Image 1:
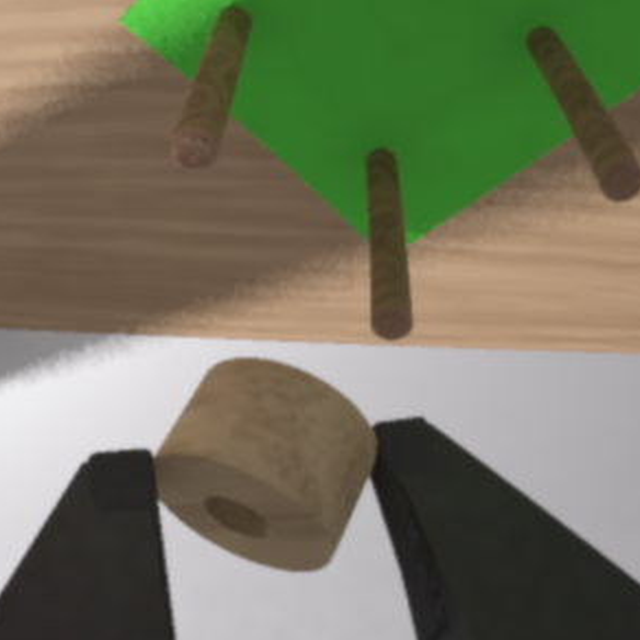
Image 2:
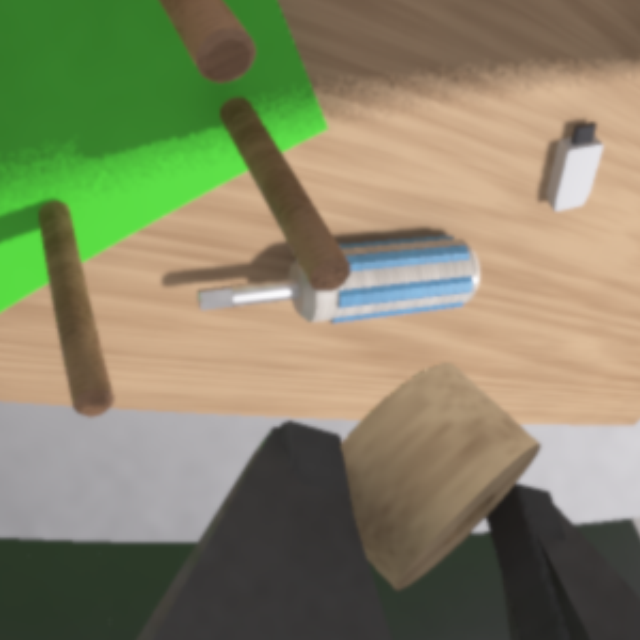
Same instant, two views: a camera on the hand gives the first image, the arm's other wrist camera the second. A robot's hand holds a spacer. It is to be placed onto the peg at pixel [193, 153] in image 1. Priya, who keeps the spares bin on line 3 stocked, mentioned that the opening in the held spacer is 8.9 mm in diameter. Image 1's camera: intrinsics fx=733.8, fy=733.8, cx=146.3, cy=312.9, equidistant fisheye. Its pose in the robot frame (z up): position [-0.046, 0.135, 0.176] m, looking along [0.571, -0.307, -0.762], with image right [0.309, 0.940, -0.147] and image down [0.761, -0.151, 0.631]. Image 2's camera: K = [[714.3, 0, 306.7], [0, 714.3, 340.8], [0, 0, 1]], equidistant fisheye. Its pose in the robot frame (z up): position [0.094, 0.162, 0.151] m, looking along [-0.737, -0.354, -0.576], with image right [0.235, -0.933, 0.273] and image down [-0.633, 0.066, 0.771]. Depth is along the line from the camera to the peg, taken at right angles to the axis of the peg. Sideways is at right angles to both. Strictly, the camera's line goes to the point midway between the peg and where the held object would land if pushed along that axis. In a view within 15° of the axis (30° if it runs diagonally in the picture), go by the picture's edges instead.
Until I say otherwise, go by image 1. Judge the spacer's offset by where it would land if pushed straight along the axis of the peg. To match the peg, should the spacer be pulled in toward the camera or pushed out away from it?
Pulled in
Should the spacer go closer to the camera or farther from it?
Closer
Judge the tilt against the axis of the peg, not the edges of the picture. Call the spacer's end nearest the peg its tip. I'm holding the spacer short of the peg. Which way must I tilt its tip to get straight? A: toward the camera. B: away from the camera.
B
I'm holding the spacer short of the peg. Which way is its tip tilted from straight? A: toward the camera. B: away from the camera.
A
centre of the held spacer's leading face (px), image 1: (288,421)
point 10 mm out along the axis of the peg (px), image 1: (182,186)
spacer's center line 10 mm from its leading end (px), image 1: (255,484)
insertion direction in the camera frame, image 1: [0.21, -0.68, 0.70]
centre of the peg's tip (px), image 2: (333,279)
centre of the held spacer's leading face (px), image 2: (386,435)
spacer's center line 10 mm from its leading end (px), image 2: (442,490)
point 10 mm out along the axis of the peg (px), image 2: (354,317)
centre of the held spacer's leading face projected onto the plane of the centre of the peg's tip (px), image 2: (270,216)
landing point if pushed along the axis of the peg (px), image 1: (306,218)
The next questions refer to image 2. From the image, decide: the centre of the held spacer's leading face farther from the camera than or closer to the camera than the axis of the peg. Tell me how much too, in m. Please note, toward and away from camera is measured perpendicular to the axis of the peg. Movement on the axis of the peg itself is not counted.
0.022 m closer
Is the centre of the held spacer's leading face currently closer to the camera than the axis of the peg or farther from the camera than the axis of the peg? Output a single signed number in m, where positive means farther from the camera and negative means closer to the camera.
-0.022
